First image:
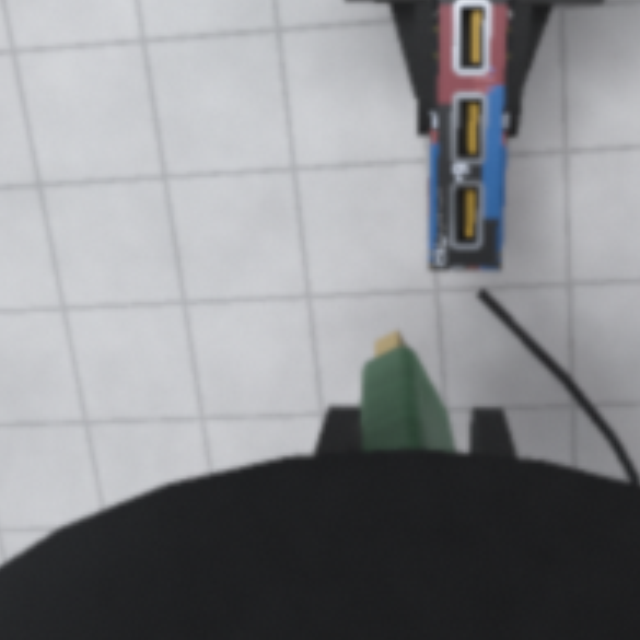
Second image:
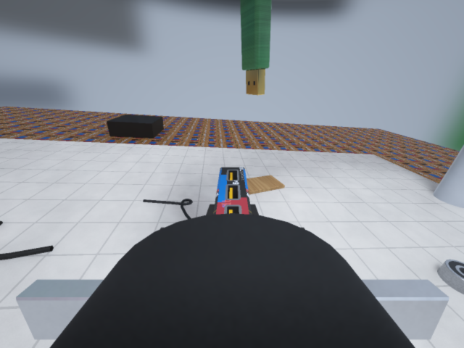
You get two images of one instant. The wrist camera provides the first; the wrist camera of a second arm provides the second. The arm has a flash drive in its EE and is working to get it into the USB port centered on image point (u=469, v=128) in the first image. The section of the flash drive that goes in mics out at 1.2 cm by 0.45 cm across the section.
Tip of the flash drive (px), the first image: (402, 365)
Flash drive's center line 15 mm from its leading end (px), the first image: (406, 401)
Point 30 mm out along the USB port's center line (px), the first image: (479, 149)
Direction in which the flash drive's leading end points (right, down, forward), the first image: [-0.05, -0.24, 0.97]
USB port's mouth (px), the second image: (232, 191)
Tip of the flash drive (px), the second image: (255, 94)
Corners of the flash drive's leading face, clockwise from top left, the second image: (245, 94), (252, 93), (264, 94), (257, 95)
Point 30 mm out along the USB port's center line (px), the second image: (232, 128)
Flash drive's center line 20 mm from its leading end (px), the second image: (255, 51)
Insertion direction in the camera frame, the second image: [0.00, 0.90, 0.43]
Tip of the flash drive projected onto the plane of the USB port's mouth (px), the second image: (251, 163)
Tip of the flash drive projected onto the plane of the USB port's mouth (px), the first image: (407, 288)
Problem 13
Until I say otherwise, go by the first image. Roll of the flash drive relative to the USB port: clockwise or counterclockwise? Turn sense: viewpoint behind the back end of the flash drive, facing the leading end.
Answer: Counterclockwise
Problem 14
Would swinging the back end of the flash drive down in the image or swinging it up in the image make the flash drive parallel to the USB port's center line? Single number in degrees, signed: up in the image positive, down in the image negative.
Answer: -2
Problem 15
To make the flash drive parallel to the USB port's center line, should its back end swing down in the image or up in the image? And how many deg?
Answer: 2° down
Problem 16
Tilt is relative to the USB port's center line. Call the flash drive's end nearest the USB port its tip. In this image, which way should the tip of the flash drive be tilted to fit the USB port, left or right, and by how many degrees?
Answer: Right, 3 degrees
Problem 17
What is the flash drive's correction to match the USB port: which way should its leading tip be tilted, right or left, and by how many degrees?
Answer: Right, 3 degrees
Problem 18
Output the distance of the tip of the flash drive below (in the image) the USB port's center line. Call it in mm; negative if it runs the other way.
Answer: 34.2
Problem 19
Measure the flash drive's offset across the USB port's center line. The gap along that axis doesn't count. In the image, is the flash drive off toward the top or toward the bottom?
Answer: Bottom
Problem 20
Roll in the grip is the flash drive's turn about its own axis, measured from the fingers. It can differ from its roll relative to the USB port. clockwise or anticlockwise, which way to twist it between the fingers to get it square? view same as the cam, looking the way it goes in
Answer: clockwise
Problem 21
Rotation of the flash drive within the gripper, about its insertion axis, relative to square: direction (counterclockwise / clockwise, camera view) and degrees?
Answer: counterclockwise, 28°
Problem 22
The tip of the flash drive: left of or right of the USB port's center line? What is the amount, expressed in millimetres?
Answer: 12.7 mm left
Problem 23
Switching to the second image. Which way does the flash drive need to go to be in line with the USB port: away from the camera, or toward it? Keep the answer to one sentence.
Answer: It needs to go toward the camera.
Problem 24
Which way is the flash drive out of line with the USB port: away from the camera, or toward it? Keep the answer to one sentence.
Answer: It is out of line away from the camera.
